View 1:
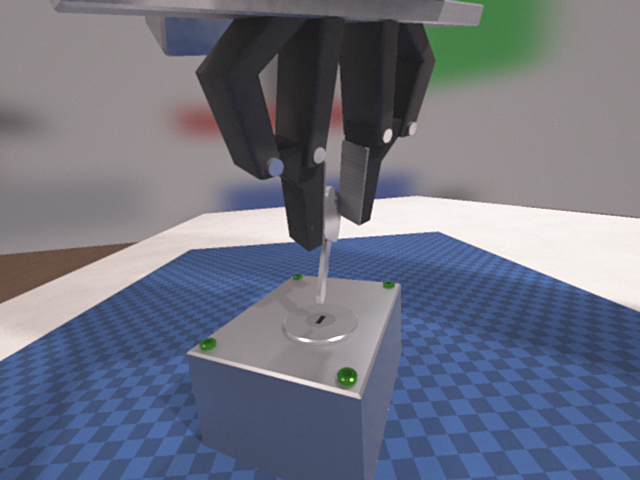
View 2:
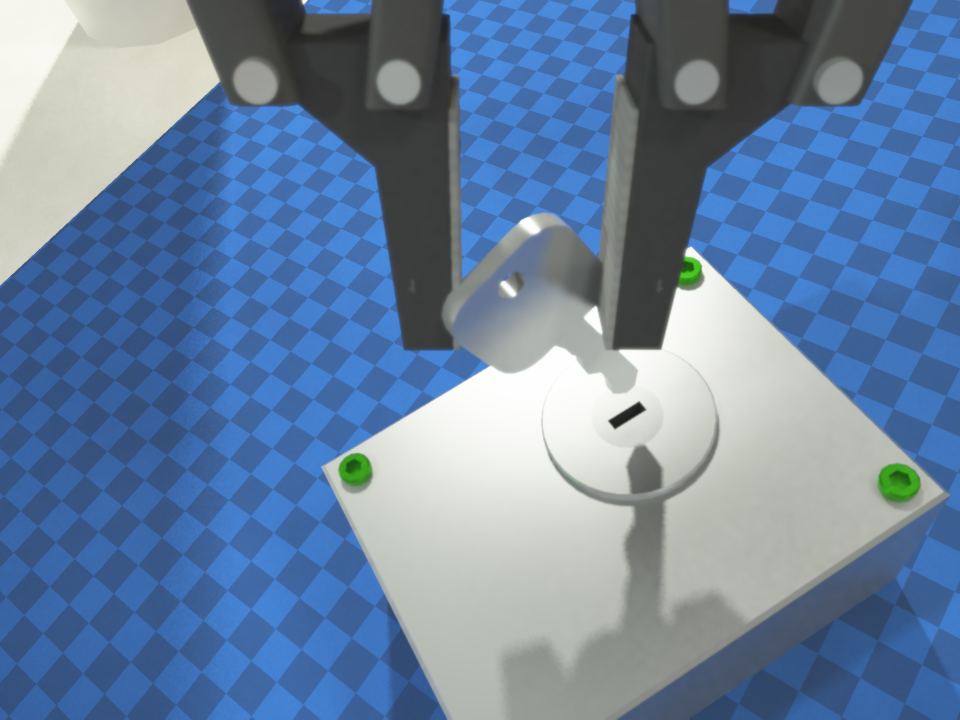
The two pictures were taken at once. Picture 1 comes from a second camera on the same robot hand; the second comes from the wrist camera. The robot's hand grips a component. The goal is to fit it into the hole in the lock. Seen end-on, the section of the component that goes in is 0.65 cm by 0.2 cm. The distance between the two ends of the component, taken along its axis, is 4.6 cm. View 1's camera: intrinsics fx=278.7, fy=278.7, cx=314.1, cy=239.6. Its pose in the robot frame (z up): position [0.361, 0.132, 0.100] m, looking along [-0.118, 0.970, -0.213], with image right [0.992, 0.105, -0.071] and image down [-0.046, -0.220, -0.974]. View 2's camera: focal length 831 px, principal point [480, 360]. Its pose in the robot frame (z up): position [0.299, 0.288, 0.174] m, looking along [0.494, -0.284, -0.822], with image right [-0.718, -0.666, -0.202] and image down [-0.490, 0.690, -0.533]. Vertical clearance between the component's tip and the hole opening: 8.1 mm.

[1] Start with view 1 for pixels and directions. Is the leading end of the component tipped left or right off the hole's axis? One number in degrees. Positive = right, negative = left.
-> -11.2
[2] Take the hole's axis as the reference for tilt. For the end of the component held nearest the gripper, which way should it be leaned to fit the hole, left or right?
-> left
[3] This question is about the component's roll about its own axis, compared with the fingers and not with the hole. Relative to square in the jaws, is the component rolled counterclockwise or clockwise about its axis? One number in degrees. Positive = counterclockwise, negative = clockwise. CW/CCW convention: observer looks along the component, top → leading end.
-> 35.2
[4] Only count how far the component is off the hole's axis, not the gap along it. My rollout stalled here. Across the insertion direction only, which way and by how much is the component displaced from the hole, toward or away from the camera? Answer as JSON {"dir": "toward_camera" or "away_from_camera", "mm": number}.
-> {"dir": "toward_camera", "mm": 1.4}
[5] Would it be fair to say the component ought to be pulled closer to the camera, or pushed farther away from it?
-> pushed
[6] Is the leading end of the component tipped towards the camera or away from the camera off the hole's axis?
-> towards
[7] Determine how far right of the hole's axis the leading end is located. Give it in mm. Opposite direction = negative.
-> 0.2
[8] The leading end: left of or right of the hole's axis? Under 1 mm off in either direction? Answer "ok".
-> ok
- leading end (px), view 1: [320, 302]
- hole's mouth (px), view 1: [320, 319]
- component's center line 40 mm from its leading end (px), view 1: [331, 205]
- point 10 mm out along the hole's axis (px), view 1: [319, 297]
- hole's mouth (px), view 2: [627, 415]
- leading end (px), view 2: [627, 385]
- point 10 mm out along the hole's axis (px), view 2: [623, 386]
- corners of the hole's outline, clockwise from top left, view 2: [607, 420], [639, 400], [646, 410], [614, 430]
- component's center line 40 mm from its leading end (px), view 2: [513, 284]
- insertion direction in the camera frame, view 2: [0.20, 0.53, 0.82]
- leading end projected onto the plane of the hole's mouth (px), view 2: [629, 408]
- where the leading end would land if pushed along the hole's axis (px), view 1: [321, 321]
